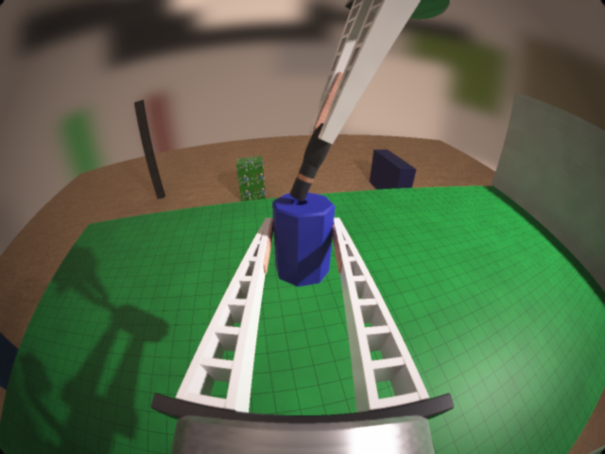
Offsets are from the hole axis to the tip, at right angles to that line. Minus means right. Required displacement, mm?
-1.3 mm
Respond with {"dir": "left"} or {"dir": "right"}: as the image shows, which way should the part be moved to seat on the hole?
{"dir": "right"}
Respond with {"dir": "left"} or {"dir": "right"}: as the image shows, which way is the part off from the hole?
{"dir": "left"}
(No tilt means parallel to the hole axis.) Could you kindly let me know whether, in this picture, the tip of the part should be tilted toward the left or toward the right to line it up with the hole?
The tip should be tilted toward the right.
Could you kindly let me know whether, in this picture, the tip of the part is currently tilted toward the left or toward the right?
The tip is tilted toward the left.
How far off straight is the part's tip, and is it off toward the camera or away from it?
6°, toward the camera
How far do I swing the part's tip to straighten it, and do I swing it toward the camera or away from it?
6°, away from the camera
